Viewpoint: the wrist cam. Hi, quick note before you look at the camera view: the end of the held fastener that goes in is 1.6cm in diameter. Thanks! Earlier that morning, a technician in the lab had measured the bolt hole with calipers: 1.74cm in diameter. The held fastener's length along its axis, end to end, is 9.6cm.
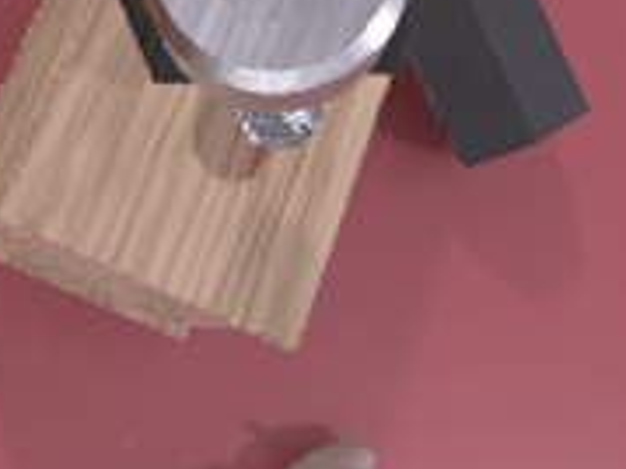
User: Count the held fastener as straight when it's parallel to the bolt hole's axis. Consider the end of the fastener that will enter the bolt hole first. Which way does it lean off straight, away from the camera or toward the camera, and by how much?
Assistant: Away from the camera, 26°

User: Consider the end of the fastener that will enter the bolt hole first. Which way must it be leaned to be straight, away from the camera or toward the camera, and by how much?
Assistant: Toward the camera, 26°

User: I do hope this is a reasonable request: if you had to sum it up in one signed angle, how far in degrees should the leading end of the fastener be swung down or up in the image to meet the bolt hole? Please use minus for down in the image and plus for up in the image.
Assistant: +7°

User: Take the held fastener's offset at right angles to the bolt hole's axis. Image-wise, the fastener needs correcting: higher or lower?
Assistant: Lower

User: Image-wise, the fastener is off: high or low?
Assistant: High

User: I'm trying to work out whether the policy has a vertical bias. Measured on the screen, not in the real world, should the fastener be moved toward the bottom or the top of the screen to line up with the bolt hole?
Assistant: Bottom
